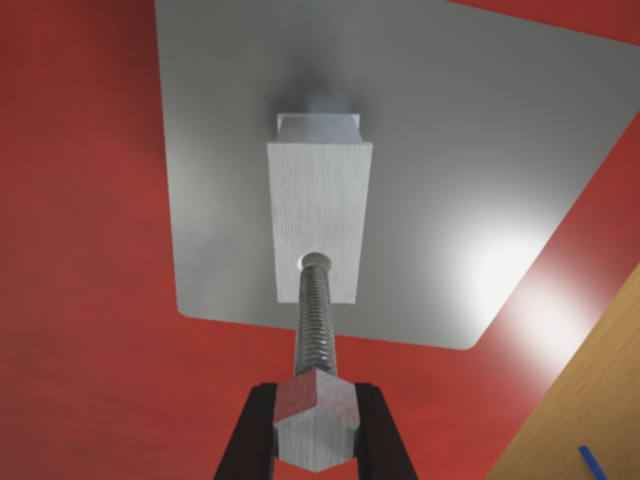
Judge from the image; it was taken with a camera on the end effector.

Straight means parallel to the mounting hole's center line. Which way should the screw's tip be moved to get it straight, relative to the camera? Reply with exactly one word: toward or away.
toward
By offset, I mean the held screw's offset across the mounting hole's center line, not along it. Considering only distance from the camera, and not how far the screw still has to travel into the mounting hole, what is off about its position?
It is too close to the camera
